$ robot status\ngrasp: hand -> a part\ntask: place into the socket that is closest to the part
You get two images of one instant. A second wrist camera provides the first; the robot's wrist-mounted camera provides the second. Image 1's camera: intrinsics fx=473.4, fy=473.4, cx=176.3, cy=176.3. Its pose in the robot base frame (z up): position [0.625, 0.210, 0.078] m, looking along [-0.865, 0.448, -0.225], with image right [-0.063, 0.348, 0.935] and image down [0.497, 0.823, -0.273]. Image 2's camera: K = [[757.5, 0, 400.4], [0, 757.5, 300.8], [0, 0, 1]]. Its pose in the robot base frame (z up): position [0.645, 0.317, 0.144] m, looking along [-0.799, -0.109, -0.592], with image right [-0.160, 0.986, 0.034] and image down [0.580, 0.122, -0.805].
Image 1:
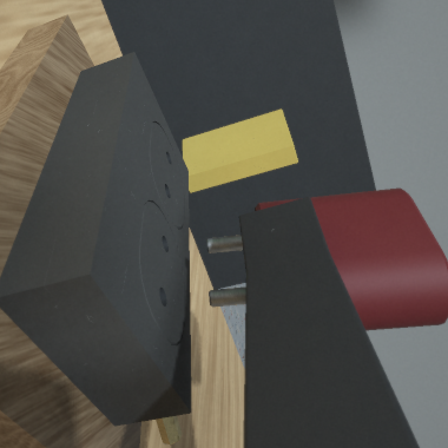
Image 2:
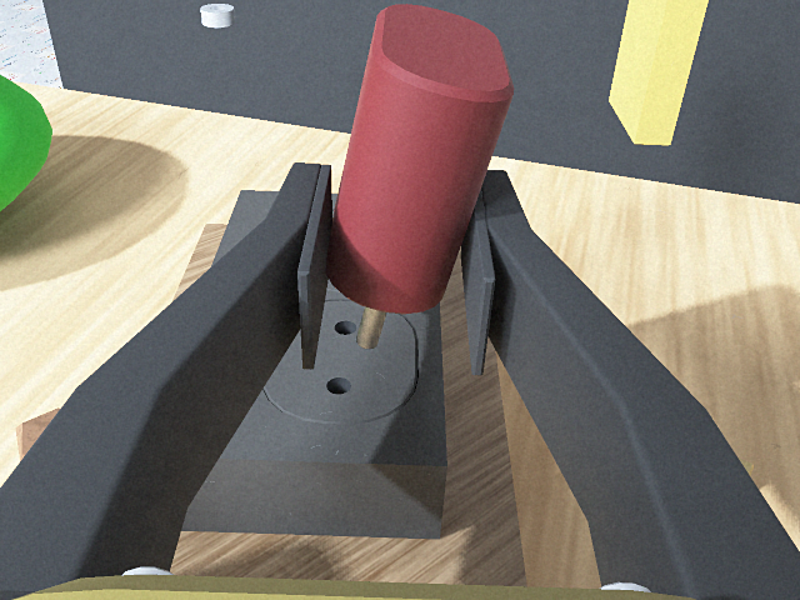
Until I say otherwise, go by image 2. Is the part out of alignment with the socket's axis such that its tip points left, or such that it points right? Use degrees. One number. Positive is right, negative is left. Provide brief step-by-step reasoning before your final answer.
Tip at [368, 313]
50 mm back along its center line: [433, 83]
If it were straight, that would be at [371, 74]
The difference has a component of 61.7 px right
At about 6.0 px/mm, that's 61.7 / 6.0 = 10.3 mm
Its rear end leans asin(10.3 / 50) = 12° that way, so its tip points left
Final answer: -12

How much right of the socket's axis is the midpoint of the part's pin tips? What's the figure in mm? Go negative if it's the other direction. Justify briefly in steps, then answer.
Tip at [368, 313], socket at [342, 355]
Gap along the axis ≈ 10.9 mm
Pushed straight in, it lands at [368, 354]
Its miss has a component of 25.9 px right
Scale that way ≈ 4.7 px/mm
Offset = 25.9 / 4.7 = 5.5 mm
Final answer: 5.5

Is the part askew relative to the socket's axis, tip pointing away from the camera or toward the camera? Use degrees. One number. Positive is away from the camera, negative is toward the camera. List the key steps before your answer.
If it were straight, the part would be seen about 53° from end-on
It's seen about 53° from end-on
Its rear end leans 53 - 53 = 0°
Final answer: 0
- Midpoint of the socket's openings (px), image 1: [164, 268]
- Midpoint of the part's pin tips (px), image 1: [208, 270]
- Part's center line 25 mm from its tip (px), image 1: [299, 262]
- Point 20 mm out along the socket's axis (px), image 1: [234, 251]
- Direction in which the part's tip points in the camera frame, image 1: [-0.99, 0.11, 0.10]
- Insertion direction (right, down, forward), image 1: [-0.94, 0.27, 0.22]
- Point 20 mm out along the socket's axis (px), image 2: [341, 277]
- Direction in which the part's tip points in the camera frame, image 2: [-0.24, 0.78, 0.58]
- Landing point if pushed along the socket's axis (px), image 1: [171, 279]
